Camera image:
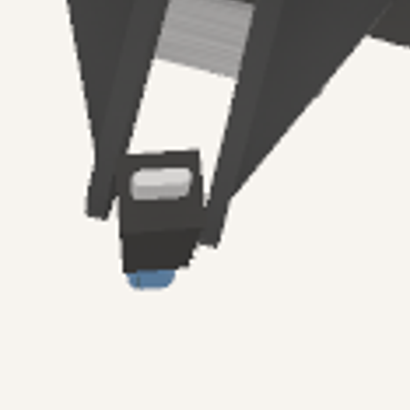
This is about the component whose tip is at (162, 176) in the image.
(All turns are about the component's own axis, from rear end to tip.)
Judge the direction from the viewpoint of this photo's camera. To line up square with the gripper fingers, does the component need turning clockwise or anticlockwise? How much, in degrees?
clockwise, 19°
